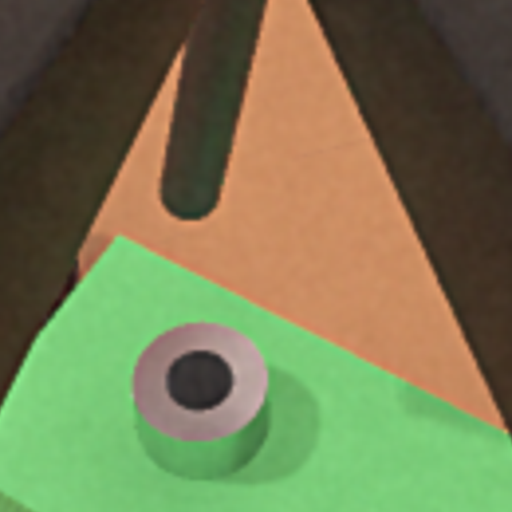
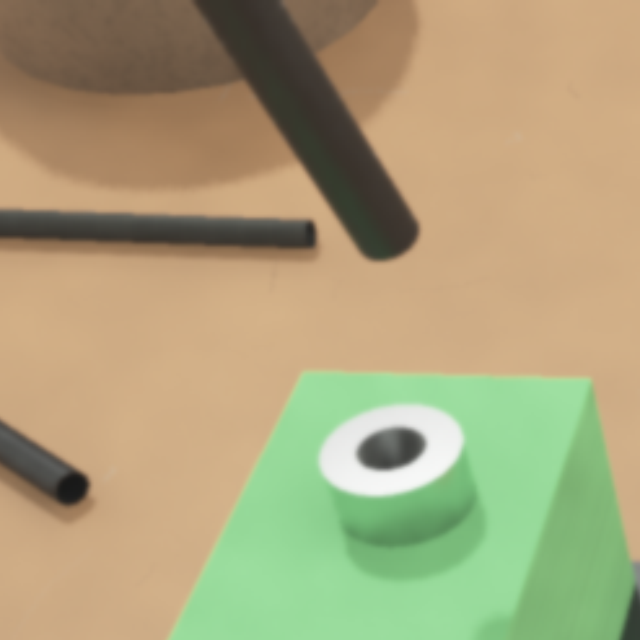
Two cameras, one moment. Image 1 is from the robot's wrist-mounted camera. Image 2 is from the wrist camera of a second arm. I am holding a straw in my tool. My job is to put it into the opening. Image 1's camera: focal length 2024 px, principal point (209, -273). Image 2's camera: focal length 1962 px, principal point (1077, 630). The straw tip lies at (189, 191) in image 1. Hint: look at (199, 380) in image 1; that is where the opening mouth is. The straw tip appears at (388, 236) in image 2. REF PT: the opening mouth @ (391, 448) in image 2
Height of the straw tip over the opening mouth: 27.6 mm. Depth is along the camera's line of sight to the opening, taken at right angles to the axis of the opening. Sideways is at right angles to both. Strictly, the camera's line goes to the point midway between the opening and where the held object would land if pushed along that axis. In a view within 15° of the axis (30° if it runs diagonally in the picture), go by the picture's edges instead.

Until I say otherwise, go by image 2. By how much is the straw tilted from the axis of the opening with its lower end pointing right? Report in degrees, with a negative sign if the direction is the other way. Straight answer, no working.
13

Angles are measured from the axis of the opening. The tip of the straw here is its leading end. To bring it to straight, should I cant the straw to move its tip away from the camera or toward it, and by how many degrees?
Tip toward the camera, 10°

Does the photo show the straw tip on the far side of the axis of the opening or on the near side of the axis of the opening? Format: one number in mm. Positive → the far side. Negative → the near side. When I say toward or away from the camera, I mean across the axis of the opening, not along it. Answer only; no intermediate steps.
0.5

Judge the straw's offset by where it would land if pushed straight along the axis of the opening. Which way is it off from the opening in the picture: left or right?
Right

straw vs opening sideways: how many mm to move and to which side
6.4 mm, left
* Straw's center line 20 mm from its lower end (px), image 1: (206, 113)
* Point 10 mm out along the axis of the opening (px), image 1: (194, 331)
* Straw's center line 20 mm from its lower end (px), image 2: (302, 102)
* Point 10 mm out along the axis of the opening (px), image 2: (369, 381)
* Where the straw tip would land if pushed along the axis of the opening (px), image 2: (445, 432)
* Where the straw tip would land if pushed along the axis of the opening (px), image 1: (202, 333)

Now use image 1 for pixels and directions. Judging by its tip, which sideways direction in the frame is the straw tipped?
Left
